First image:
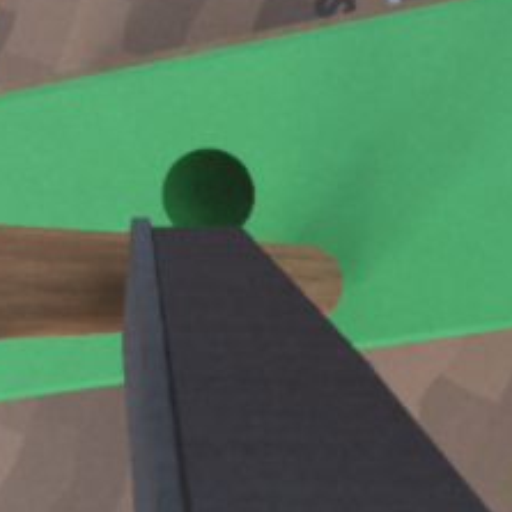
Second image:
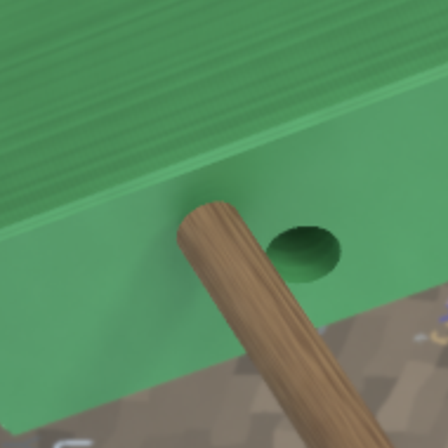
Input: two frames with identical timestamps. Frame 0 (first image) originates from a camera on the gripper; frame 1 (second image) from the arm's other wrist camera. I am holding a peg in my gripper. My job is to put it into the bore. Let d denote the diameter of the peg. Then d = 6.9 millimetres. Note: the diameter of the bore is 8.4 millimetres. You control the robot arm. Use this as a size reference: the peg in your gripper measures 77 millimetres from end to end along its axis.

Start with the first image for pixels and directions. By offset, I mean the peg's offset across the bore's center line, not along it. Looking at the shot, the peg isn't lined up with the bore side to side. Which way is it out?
Right
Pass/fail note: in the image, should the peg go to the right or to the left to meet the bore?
To the left
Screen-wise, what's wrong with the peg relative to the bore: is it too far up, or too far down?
It's too far down on the screen.
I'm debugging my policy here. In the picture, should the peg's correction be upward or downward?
Upward
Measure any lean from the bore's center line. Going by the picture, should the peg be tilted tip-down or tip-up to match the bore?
tip-up
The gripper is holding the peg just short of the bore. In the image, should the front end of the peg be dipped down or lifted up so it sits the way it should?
up
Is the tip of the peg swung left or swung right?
It's swung right.
